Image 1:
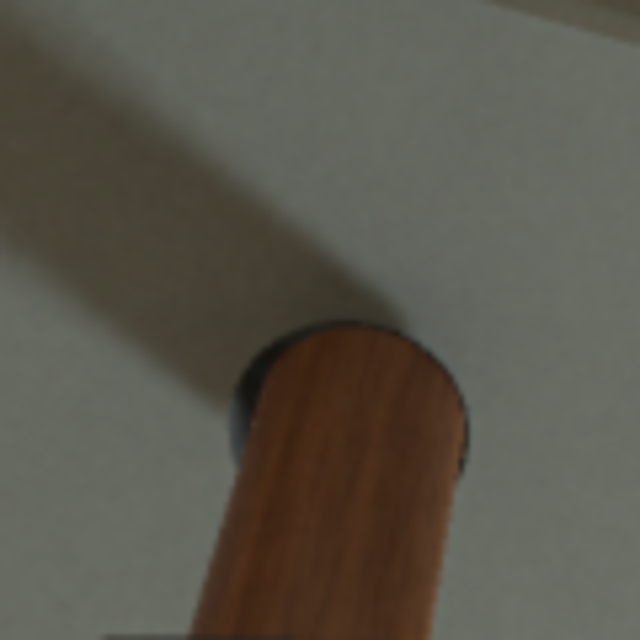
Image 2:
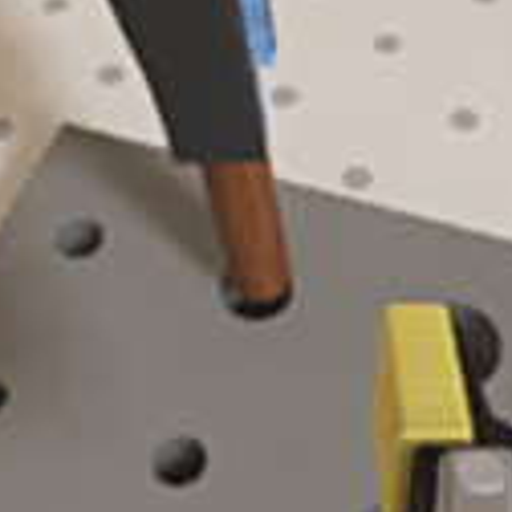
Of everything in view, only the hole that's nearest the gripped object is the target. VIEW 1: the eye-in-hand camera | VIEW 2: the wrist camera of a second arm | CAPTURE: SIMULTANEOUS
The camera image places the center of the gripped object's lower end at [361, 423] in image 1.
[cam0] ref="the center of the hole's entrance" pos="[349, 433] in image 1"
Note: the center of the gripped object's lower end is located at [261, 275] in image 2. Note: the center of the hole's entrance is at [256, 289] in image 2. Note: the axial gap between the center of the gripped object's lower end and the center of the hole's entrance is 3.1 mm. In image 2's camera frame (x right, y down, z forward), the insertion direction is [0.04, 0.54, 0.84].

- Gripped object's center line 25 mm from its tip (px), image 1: [323, 586]
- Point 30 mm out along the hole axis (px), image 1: [336, 629]
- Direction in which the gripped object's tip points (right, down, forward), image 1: [-0.01, -0.59, 0.81]
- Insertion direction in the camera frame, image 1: [-0.08, -0.58, 0.81]
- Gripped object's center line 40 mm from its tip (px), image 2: [236, 169]
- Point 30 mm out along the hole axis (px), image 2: [248, 214]
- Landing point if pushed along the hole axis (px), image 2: [261, 282]
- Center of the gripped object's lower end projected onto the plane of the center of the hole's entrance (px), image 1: [362, 405]

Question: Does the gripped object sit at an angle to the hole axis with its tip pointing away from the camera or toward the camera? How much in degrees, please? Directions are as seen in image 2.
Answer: Toward, 1°

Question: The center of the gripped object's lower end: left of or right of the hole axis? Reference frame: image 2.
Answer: Right

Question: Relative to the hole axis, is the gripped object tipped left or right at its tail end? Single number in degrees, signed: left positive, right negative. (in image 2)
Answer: 4

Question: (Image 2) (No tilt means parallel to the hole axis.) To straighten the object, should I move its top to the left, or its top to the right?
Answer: Top to the right

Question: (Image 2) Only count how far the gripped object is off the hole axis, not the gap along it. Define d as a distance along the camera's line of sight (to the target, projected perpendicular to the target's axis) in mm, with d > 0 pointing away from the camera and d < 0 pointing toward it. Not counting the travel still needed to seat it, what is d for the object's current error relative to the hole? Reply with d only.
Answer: 2.0

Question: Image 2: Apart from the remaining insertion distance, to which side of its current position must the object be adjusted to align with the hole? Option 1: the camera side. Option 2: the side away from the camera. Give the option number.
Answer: 1
